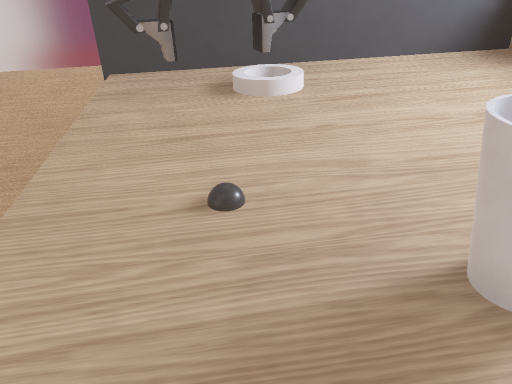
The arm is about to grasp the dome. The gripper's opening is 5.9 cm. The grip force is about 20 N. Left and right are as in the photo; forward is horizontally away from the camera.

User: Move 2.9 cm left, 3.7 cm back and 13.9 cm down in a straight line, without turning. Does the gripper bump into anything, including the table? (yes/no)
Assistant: yes
